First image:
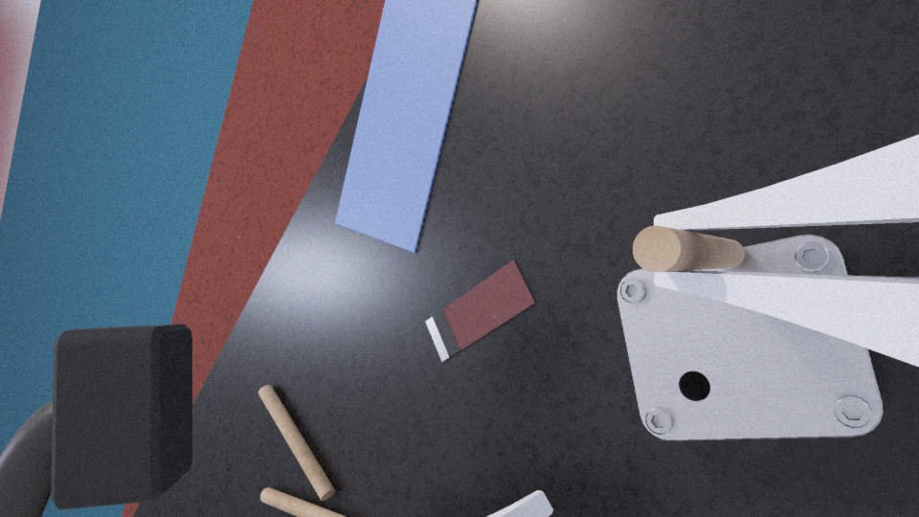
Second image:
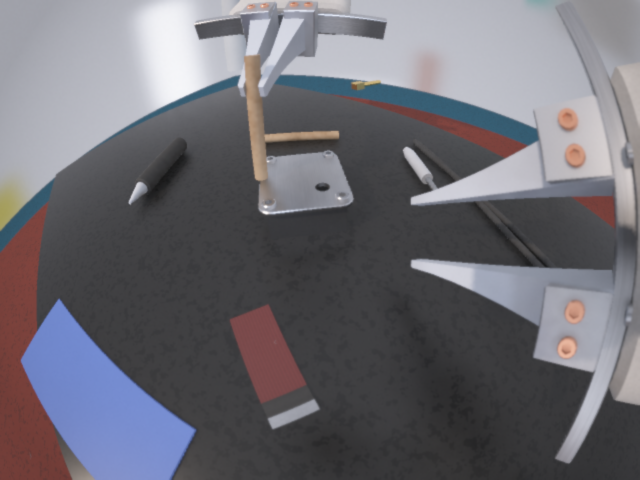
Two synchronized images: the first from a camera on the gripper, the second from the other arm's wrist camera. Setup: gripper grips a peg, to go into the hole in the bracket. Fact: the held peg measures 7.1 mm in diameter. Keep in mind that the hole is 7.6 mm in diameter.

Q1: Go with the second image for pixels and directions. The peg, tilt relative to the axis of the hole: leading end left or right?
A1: Left
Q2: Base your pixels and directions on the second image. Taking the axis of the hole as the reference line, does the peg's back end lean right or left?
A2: Right
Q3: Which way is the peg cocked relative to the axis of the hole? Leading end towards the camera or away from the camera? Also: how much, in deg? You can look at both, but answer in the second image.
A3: Towards, 1°
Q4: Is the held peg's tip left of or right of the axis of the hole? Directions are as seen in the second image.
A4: Left
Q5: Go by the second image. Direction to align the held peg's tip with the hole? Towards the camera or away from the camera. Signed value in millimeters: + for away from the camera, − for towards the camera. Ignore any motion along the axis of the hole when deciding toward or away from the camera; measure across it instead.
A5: -15.3
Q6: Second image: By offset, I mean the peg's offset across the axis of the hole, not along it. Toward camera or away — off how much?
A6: 15.3 mm away from the camera.
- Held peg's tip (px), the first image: (728, 253)
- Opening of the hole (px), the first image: (694, 386)
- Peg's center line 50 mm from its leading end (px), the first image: (678, 250)
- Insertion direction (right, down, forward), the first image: [0.60, 0.06, 0.80]
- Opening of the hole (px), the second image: (322, 186)
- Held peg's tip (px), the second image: (261, 177)
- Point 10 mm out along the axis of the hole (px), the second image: (322, 169)
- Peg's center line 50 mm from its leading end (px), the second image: (253, 84)
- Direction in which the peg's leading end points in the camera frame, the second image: [-0.04, 0.72, 0.70]
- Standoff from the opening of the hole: 0.4 mm
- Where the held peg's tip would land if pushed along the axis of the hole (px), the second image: (261, 177)
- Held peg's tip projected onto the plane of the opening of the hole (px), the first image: (728, 253)
